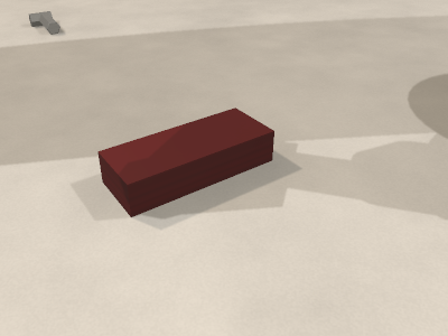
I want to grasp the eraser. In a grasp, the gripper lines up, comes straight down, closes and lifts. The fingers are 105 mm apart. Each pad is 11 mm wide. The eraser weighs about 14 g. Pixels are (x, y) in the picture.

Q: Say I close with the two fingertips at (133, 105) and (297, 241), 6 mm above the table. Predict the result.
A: It's held firmly, and lifts cleanly.
